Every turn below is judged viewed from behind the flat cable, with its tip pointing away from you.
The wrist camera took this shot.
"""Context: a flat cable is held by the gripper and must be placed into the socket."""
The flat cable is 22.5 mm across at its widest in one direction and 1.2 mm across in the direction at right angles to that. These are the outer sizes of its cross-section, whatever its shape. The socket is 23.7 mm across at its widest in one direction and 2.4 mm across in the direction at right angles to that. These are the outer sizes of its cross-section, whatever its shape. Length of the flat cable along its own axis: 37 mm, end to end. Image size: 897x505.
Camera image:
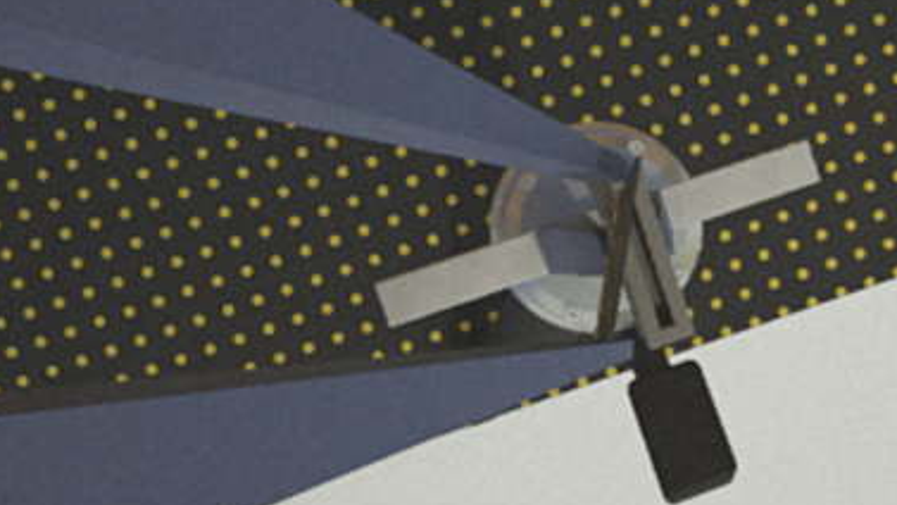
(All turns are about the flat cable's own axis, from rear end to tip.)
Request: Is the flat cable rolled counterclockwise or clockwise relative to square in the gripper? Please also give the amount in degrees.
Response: 8° clockwise
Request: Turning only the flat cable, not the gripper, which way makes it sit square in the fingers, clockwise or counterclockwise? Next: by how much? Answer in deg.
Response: 8° counterclockwise
